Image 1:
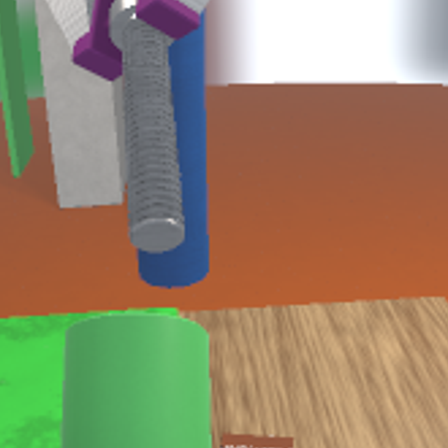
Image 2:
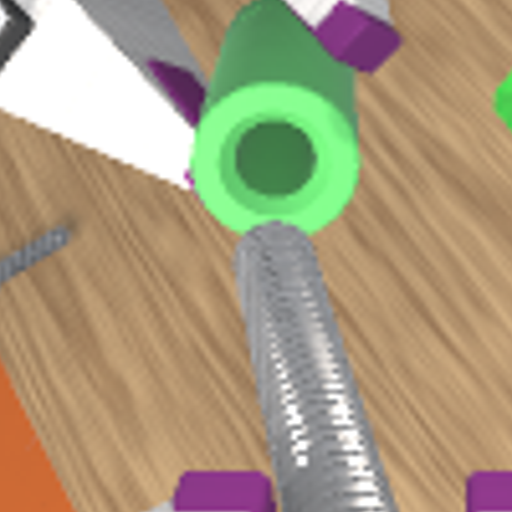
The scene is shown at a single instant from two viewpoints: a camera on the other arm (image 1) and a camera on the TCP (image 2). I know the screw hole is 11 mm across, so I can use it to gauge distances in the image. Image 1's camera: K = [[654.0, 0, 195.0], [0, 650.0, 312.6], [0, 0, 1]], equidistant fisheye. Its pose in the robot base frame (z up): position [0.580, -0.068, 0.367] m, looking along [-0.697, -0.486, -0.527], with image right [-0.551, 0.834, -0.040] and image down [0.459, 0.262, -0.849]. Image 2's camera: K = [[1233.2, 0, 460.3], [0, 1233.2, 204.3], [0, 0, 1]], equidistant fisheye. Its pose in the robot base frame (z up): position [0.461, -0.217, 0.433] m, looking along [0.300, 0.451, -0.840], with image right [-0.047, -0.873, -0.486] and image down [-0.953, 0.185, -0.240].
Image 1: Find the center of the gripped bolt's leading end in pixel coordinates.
(157, 238)
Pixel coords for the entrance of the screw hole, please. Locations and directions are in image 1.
(136, 335)
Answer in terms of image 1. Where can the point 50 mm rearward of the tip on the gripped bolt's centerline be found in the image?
(145, 52)
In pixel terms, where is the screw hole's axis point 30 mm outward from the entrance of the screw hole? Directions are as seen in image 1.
(139, 172)
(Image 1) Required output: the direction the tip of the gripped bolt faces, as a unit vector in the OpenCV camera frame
[0.09, 0.88, -0.46]
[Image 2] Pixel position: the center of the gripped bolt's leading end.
(273, 256)
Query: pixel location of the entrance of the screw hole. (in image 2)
(274, 164)
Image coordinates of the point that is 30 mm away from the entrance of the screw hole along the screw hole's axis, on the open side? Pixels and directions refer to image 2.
(263, 265)
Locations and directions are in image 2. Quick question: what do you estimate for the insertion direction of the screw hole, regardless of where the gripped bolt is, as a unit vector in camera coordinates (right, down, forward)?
[-0.10, -0.40, 0.91]
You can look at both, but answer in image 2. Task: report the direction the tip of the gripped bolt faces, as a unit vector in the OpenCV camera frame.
[-0.25, -0.42, 0.87]
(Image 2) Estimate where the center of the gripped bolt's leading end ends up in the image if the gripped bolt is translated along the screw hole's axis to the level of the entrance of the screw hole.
(279, 195)
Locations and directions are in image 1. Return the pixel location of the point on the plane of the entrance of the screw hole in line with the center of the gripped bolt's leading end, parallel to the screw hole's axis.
(157, 340)
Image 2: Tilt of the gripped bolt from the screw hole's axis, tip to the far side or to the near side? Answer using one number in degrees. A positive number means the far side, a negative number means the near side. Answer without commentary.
-1
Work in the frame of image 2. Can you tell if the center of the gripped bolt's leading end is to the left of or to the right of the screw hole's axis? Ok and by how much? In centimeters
right, 0.1 cm
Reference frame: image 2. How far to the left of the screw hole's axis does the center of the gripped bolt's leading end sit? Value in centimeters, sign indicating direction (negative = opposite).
-0.1
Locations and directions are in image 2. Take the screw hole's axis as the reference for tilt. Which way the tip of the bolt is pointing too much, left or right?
It points too much to the left.
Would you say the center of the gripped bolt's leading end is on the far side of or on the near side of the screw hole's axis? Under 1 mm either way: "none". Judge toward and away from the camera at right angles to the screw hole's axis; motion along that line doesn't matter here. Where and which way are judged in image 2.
far side
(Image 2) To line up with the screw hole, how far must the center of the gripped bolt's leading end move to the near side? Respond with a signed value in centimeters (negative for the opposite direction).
0.4
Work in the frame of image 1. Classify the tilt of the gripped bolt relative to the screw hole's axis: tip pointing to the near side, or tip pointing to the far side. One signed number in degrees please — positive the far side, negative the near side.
-8
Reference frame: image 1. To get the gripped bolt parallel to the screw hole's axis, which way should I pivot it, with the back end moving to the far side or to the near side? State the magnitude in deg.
near side, 8°
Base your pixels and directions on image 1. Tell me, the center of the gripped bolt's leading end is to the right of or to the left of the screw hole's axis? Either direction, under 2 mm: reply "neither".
right
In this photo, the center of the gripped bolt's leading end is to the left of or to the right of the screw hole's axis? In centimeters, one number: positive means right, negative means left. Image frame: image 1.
0.3
